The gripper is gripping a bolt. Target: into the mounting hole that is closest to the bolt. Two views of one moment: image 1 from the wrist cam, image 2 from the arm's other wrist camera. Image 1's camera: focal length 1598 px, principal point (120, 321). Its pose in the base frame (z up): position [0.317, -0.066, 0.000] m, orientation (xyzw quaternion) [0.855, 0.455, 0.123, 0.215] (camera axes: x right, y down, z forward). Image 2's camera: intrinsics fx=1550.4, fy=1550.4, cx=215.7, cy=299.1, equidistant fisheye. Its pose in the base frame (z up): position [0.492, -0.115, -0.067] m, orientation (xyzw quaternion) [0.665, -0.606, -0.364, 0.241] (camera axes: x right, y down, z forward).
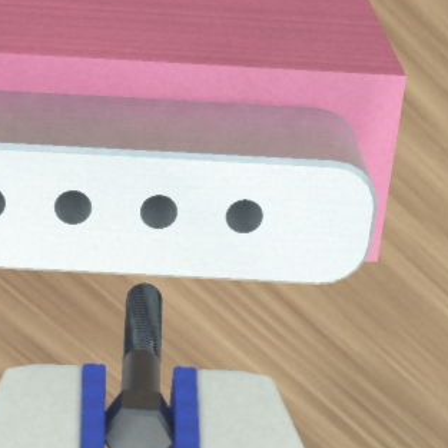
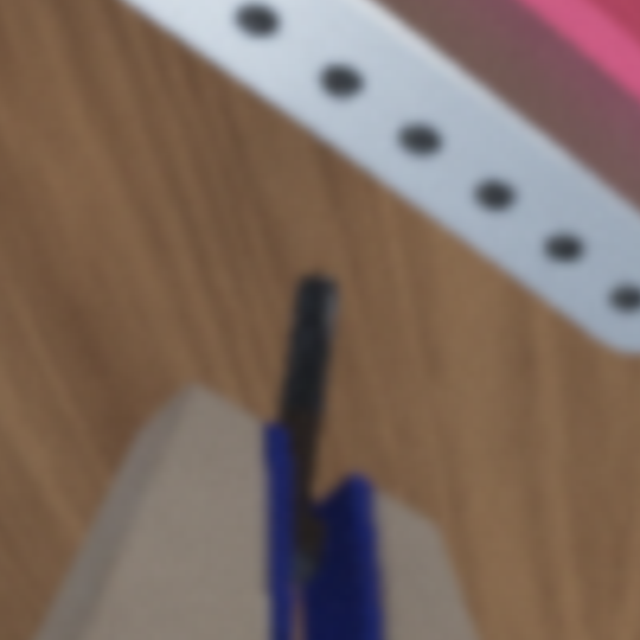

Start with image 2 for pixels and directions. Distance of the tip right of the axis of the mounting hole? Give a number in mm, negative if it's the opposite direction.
1.7

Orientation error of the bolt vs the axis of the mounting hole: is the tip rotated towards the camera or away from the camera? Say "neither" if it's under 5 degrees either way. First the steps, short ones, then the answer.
Tip at (318, 286)
10 mm back along its center line: (305, 378)
If it were straight, that would be at (300, 376)
The difference has a component of 1.1 px away from the camera
At about 7.05 px/mm, that's 1.1 / 7.05 = 0.2 mm
Its rear end leans asin(0.2 / 10) = 1° that way, so its tip points towards the camera
So: neither

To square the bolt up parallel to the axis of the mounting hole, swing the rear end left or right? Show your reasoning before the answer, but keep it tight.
Tip at (318, 286)
10 mm back along its center line: (305, 378)
If it were straight, that would be at (300, 376)
The difference has a component of 5.3 px right
At about 11.95 px/mm, that's 5.3 / 11.95 = 0.4 mm
Its rear end leans asin(0.4 / 10) = 2° that way, so its tip points left
So: Left

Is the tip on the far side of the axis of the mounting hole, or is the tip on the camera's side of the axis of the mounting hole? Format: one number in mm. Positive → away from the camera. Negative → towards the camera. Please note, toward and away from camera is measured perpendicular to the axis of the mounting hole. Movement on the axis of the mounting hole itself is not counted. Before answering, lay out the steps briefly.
Image 2: tip at (318, 286), mounting hole at (341, 81)
Image 1: tip at (144, 298), mounting hole at (158, 212)
Let g be the gap along the axis, d the offset away from image 2's camera, and s the offset to the right in image 2
s ≈ 1.7 mm
In image 2 it looks 17.9 mm out along the axis: 0.68 g + 0.73 d - 0.01 s = 17.9
In image 1 it looks 9.2 mm out along the axis: 0.42 g - 0.83 d + 0.37 s = 9.2
Solving: g = 24.3 mm, d = 1.9 mm
So: 1.9
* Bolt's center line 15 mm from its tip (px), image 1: (141, 368)
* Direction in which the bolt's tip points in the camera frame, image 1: [0.03, -0.49, 0.87]
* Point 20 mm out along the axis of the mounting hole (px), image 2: (309, 232)
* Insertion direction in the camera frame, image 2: [0.19, -0.76, 0.62]
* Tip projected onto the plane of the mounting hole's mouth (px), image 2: (355, 99)
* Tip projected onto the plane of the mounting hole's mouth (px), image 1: (138, 205)

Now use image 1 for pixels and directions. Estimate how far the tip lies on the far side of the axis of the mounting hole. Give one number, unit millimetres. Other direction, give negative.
-1.1

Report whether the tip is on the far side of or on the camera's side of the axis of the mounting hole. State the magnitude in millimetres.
1.1 mm to the camera's side
